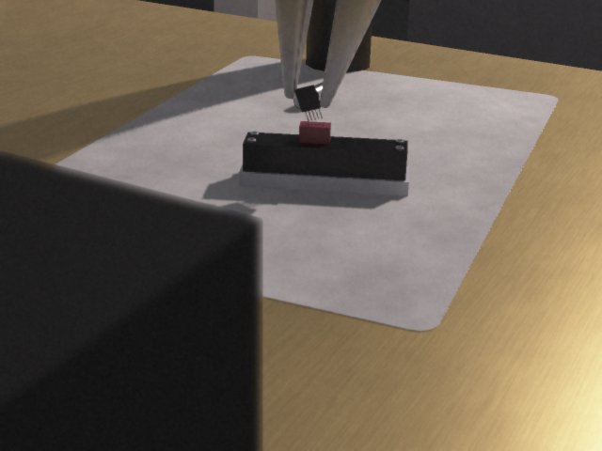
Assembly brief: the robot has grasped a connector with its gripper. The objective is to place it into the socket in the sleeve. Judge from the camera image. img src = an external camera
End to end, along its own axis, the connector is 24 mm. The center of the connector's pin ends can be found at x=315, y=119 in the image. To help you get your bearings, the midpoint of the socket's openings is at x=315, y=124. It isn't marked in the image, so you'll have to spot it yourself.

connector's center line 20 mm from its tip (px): x=306, y=92
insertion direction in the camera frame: [-0.02, 0.90, 0.44]
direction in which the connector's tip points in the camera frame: [0.32, 0.87, 0.38]
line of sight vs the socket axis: 70°
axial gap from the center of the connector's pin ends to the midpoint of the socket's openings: 3.4 mm
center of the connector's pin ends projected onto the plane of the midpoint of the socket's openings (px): x=315, y=124
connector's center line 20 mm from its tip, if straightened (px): x=316, y=91
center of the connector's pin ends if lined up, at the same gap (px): x=315, y=119
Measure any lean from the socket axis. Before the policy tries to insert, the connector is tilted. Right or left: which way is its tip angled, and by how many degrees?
Right, 20 degrees
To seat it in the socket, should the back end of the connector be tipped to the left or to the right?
right
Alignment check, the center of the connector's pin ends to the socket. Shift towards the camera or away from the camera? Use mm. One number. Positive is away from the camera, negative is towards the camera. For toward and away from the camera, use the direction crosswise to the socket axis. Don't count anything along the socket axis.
0.0
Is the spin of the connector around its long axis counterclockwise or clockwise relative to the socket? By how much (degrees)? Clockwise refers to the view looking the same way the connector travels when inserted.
Hard to tell from this view: somewhere between 37° clockwise and 8° clockwise. I'd look again from closer, or from another side.
